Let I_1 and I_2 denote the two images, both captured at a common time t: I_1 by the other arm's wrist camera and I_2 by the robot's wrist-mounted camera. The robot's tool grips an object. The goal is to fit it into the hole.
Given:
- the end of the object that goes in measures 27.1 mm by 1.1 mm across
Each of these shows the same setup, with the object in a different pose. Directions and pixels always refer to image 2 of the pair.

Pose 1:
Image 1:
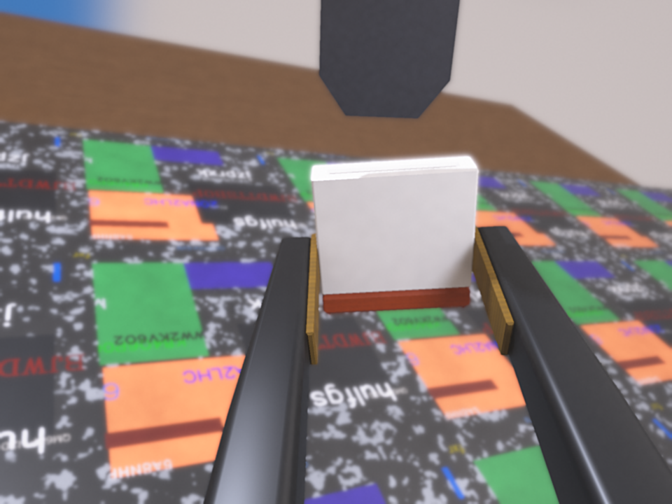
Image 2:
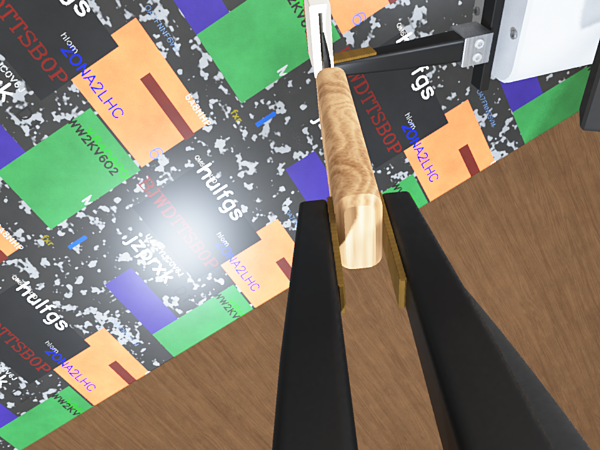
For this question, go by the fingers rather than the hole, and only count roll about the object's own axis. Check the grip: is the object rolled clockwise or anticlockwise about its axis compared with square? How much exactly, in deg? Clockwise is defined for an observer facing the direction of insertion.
0°
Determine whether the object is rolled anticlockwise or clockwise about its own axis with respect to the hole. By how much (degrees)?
0°
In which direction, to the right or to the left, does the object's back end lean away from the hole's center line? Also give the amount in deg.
Left, 2°
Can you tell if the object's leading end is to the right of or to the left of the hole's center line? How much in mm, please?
Left, 1 mm
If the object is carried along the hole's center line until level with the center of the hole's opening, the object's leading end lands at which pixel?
(320,47)
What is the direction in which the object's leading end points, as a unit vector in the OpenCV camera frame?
[-0.03, -0.61, 0.79]

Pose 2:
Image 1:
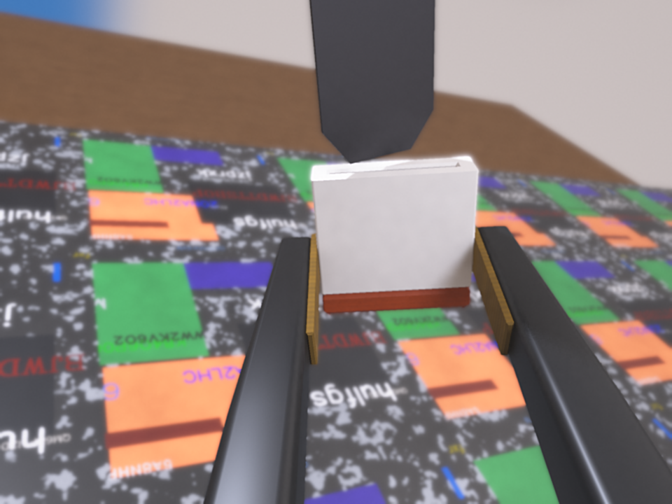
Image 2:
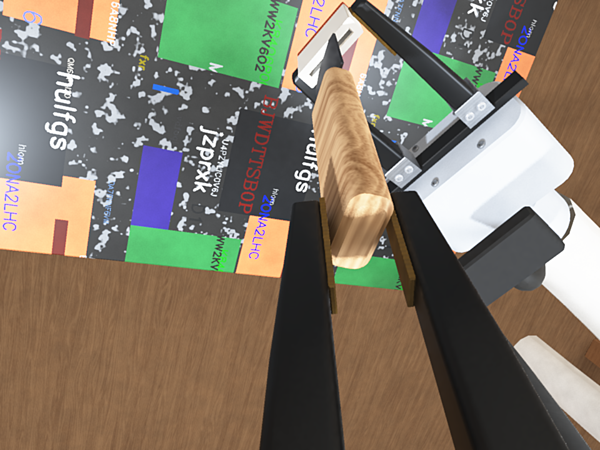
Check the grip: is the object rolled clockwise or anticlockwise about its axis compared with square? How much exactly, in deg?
Clockwise, 22°
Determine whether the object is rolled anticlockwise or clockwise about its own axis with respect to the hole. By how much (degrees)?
Anticlockwise, 26°
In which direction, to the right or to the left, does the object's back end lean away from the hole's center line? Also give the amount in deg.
0°
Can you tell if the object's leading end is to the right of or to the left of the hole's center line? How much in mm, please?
Left, 3 mm
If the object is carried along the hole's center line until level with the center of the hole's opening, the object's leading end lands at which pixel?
(323,55)
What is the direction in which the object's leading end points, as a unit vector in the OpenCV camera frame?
[-0.03, -0.61, 0.79]

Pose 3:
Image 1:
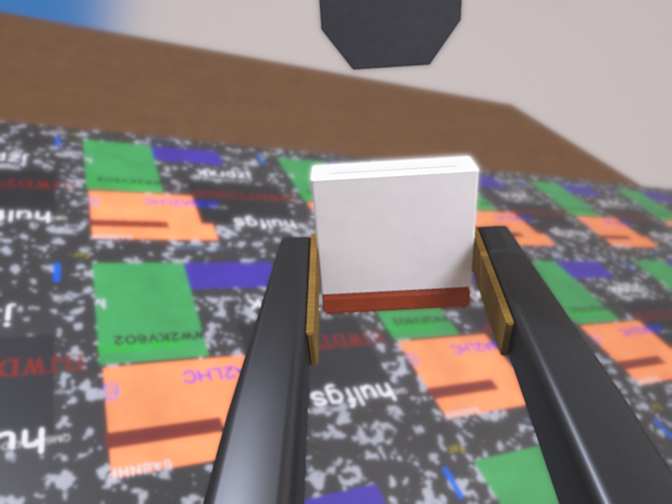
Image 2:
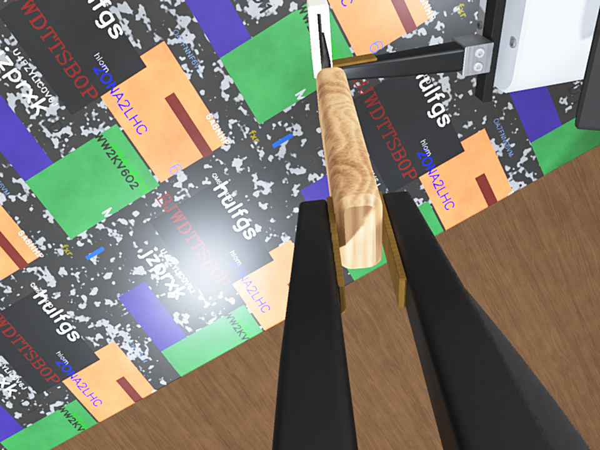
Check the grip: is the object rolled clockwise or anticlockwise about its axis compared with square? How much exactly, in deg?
0°
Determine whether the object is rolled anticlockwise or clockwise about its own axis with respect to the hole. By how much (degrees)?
0°
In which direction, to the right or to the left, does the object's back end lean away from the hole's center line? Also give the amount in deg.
0°
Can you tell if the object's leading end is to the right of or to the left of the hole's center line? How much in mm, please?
0 mm
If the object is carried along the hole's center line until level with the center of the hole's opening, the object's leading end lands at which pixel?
(321,43)
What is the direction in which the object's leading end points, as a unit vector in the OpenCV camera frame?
[-0.03, -0.61, 0.79]
